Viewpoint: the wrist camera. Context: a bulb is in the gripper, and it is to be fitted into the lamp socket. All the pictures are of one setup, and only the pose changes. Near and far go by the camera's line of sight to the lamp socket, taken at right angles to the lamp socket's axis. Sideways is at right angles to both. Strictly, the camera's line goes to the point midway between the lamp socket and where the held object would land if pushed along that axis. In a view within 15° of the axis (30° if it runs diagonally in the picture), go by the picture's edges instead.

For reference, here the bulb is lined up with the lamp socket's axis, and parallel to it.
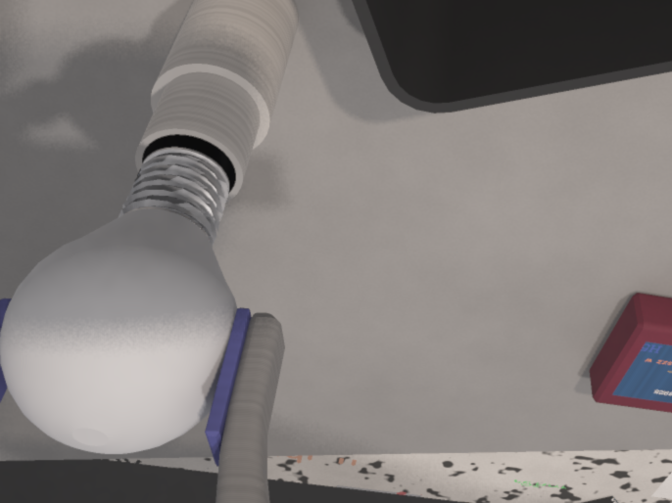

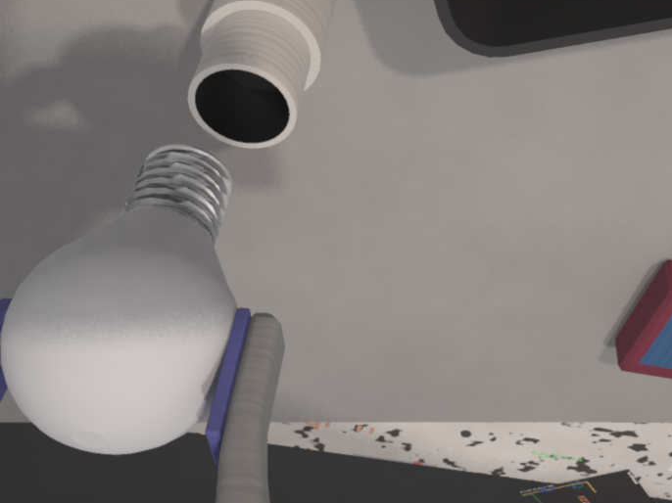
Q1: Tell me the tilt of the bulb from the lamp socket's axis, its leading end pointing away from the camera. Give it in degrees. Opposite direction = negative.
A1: -1.2
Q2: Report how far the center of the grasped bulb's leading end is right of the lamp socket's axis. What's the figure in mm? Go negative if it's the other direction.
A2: -5
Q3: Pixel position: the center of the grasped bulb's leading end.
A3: (189, 174)
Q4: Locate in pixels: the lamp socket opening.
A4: (242, 107)
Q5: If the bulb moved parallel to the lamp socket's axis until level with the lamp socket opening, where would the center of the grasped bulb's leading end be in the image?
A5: (200, 144)
